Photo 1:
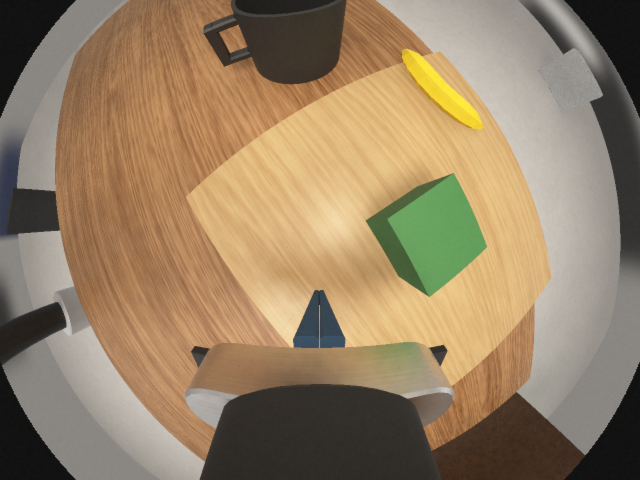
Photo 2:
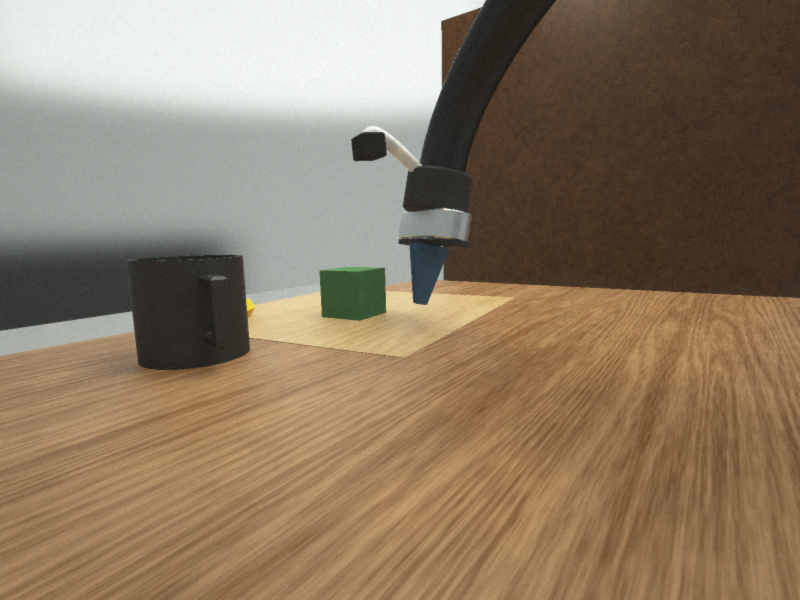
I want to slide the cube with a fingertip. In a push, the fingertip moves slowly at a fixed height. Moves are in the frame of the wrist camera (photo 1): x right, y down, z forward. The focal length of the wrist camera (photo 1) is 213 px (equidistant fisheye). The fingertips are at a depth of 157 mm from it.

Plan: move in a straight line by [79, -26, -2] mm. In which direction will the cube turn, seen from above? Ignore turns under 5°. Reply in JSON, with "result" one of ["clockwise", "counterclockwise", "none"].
{"result": "counterclockwise"}
